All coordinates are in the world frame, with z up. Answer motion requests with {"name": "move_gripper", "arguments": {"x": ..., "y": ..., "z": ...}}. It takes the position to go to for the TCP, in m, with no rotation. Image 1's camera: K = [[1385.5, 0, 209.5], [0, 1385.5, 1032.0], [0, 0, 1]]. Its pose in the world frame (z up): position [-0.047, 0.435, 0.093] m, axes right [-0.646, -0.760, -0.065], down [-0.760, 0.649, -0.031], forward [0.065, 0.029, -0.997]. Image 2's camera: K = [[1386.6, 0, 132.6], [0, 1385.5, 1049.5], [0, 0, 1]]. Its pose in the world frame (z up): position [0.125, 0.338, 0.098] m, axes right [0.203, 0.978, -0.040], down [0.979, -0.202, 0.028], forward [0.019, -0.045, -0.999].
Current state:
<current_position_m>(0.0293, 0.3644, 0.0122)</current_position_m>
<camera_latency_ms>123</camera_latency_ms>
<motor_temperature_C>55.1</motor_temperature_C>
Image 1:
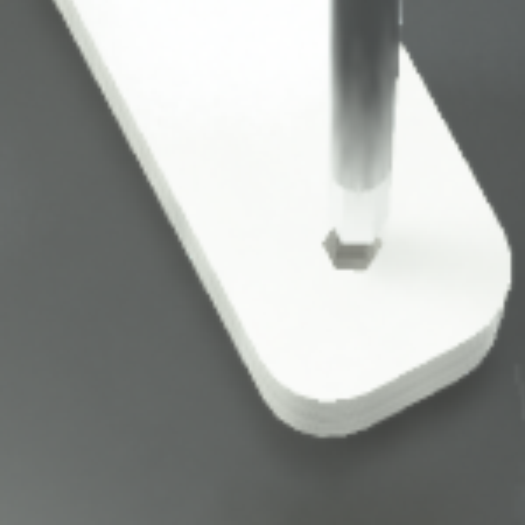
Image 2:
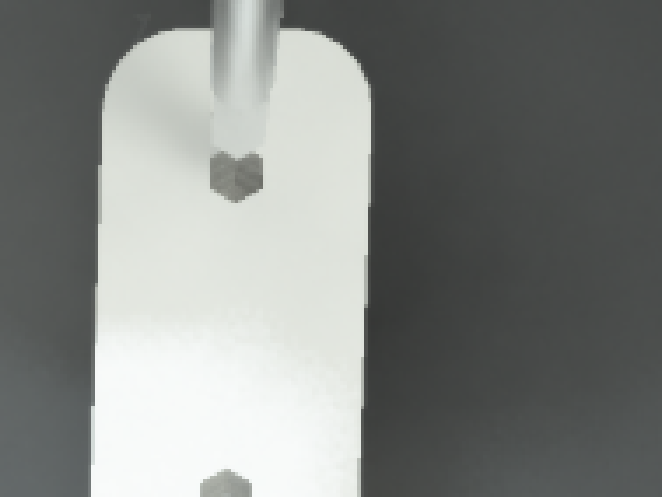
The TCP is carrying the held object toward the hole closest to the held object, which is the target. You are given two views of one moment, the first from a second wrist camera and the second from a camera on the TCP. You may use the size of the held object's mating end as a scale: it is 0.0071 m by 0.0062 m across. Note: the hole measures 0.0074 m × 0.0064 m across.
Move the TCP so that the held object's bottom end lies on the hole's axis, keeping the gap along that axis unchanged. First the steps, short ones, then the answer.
Now at (0.0293, 0.3644, 0.0122)
Move by (0.0010, -0.0003, 0.0000)
x: 0.0293 + 0.0010 = 0.0303
y: 0.3644 - 0.0003 = 0.3641
z: 0.0122 + 0.0000 = 0.0122
=> {"name": "move_gripper", "arguments": {"x": 0.0303, "y": 0.3641, "z": 0.0122}}

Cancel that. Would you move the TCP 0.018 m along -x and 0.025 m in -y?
{"name": "move_gripper", "arguments": {"x": 0.0113, "y": 0.3394, "z": 0.0122}}
